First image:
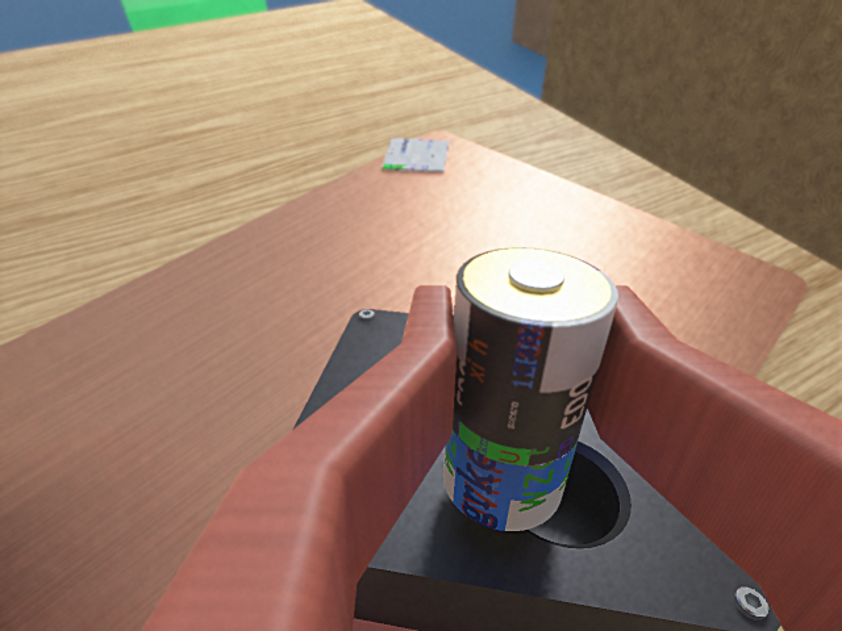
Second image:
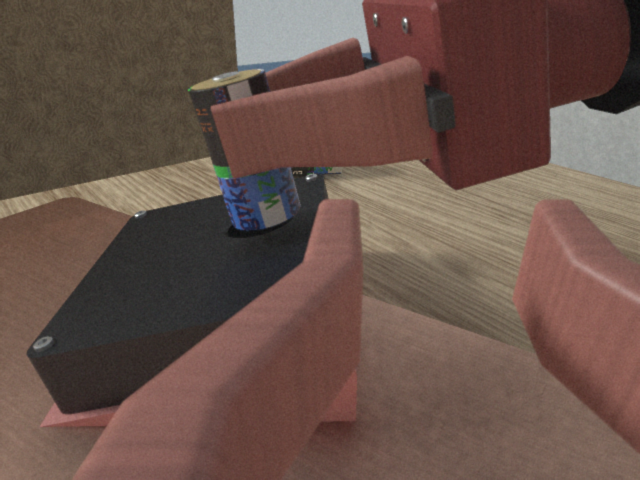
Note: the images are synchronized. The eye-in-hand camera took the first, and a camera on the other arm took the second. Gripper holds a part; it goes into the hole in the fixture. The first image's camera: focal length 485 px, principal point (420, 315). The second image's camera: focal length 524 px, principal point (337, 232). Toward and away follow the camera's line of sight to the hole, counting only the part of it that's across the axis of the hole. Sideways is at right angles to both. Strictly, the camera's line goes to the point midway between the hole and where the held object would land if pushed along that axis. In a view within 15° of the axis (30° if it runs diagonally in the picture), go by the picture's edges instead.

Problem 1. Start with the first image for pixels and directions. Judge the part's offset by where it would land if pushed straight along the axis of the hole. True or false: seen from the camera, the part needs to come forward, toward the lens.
False
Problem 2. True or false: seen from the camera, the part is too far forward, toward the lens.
True
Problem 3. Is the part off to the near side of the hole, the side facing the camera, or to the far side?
near
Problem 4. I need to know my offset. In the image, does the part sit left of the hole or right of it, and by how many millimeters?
Left of it, 13 mm
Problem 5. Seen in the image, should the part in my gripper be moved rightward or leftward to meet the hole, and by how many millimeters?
Rightward, 13 mm
